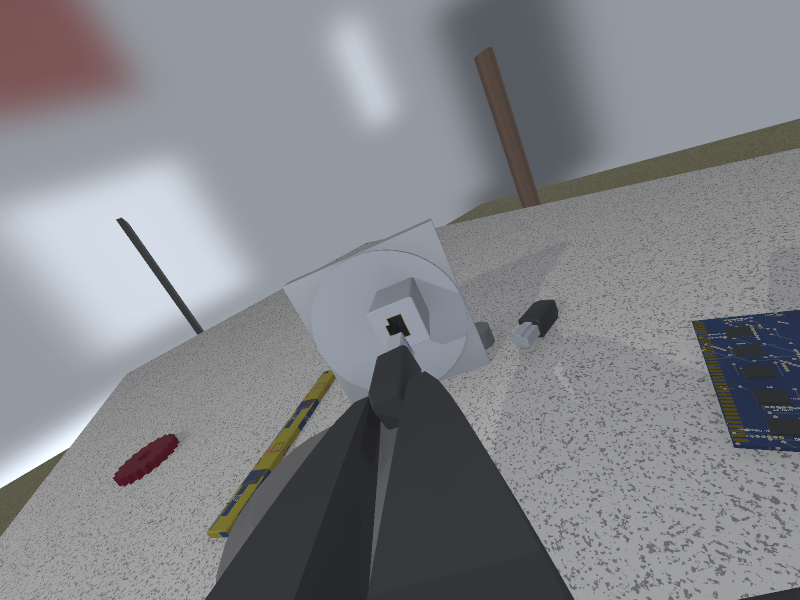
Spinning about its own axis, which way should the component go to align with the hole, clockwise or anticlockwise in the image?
It should go clockwise.
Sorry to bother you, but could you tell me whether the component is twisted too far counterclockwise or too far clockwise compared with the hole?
Counterclockwise
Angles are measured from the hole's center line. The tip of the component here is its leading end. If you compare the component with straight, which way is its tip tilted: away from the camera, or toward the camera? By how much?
Toward the camera, 2 degrees
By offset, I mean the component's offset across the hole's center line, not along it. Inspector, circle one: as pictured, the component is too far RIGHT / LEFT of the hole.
Right
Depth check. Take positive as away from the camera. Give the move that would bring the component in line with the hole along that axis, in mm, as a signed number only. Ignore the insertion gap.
+2.6
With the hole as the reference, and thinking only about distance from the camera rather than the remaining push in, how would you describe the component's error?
Closer to the camera than the target
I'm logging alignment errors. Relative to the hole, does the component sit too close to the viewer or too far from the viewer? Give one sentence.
It sits too close to the viewer.
